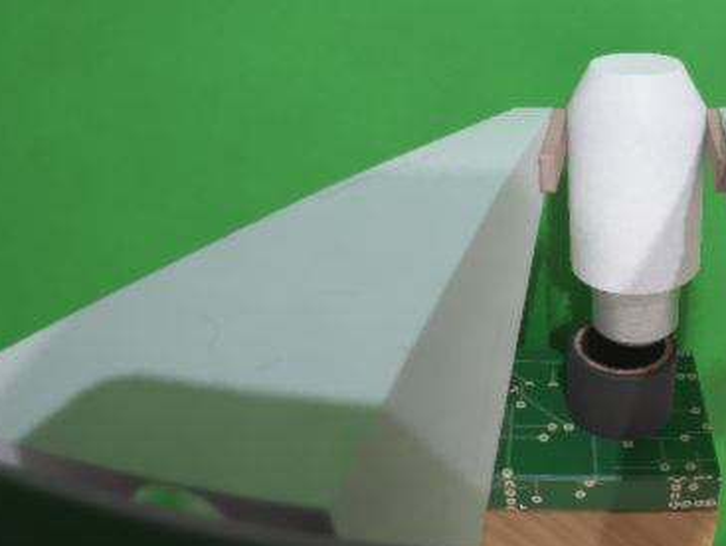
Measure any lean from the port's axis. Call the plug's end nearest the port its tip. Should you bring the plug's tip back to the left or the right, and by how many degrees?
The left, 4°

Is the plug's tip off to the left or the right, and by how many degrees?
The right, 4°

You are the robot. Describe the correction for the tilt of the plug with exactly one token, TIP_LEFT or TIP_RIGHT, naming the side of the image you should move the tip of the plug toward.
TIP_LEFT

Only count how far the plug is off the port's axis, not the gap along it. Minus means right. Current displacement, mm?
-2.0 mm

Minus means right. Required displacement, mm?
2.0 mm

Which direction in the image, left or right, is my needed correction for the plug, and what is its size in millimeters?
Left, 2.0 mm
